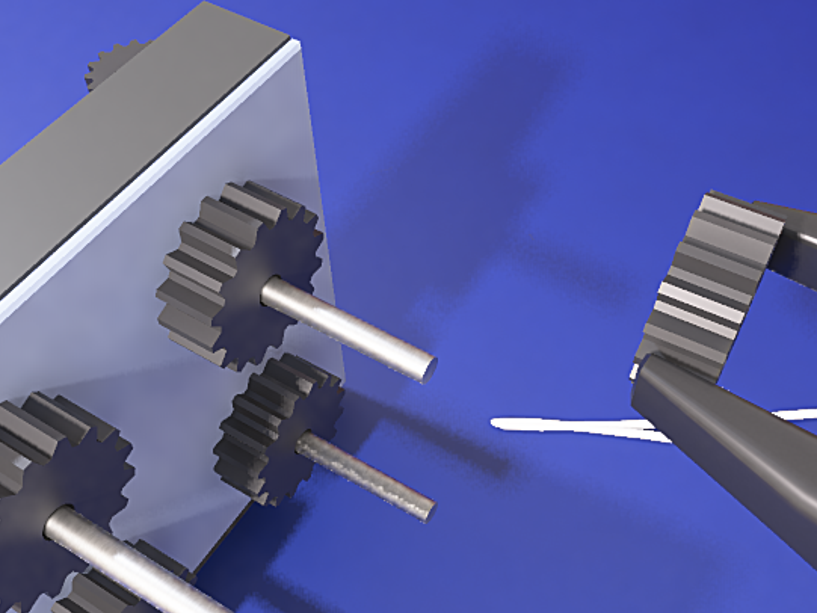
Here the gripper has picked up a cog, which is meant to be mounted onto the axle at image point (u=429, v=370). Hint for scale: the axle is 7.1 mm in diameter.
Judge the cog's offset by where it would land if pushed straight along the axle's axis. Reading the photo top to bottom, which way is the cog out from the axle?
Toward the top
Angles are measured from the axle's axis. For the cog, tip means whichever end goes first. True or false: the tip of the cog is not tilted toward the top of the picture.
True
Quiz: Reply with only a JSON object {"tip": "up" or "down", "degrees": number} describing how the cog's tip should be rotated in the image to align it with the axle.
{"tip": "up", "degrees": 3}
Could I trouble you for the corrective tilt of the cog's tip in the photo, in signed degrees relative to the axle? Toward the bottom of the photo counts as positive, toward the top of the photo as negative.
-3°
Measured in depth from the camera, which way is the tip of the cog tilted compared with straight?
Toward the camera
